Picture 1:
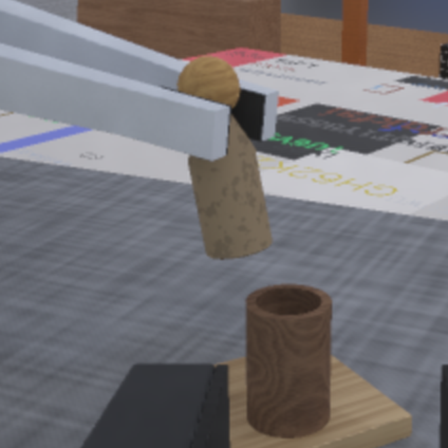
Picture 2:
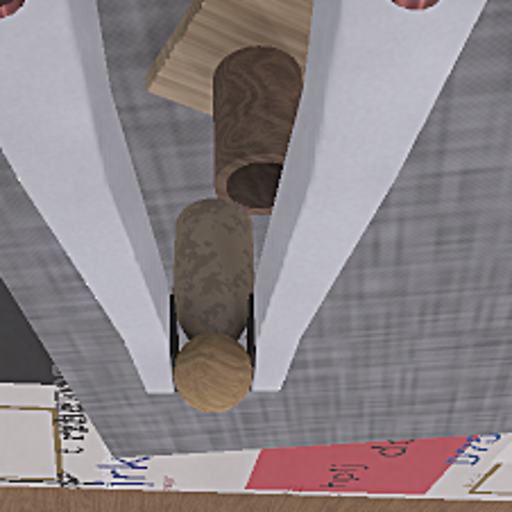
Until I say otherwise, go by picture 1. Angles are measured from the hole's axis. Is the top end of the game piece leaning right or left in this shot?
Left.
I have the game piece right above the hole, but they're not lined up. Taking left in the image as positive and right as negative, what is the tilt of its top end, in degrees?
10°
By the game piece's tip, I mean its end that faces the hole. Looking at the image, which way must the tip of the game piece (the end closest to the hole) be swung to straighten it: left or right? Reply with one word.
left
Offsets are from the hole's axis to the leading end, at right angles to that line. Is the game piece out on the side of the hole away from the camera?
No
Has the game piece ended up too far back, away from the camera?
No
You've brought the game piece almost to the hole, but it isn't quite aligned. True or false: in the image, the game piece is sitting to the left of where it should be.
True
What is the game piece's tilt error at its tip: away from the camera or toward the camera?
The tip is off by 5° toward the camera.
